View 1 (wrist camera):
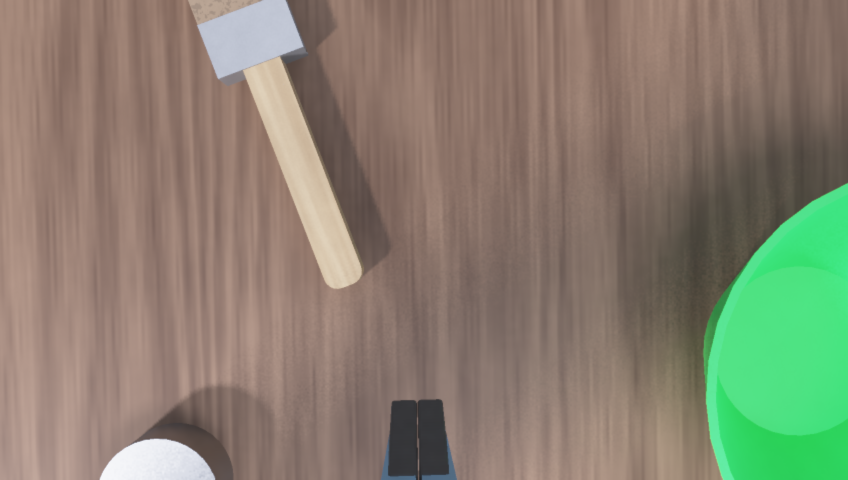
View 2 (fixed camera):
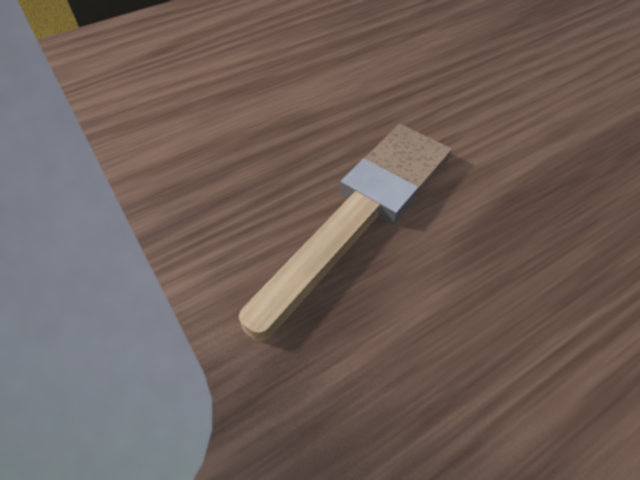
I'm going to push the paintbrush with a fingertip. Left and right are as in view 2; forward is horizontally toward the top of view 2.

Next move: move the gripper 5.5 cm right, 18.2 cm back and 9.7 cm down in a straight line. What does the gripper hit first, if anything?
The bowl
